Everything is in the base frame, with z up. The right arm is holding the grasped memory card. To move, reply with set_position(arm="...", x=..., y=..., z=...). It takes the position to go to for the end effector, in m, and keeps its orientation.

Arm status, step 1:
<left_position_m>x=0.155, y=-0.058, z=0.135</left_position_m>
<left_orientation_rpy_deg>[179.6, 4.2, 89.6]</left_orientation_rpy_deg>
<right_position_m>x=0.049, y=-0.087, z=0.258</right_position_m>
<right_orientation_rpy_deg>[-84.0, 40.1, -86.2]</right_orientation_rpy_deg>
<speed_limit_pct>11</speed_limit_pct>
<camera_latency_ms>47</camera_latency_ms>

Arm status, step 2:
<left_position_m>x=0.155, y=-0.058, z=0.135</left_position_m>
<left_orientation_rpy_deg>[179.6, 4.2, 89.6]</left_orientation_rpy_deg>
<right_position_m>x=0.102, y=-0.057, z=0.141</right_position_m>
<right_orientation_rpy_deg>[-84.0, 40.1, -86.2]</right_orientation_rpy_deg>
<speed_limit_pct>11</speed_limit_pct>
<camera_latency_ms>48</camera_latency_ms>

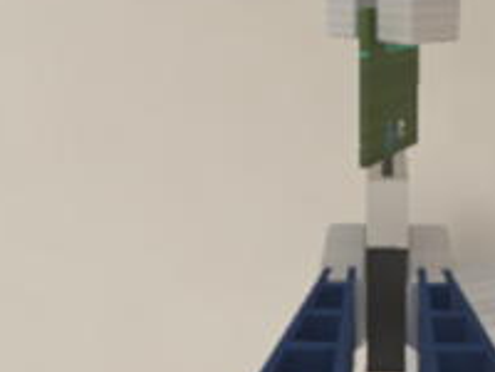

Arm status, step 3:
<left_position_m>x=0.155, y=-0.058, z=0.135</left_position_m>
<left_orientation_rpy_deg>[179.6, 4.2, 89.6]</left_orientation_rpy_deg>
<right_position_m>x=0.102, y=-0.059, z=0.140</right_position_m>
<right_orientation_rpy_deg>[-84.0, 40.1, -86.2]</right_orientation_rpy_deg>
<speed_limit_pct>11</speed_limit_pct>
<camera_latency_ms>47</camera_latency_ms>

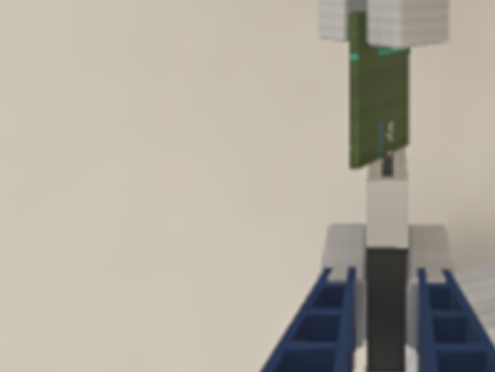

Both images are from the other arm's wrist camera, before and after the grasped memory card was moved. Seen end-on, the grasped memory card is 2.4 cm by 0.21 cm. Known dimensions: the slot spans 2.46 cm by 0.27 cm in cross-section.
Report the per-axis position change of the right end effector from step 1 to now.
x=0.053, y=0.028, z=-0.118
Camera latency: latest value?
47 ms
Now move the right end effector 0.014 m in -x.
set_position(arm="right", x=0.088, y=-0.059, z=0.140)
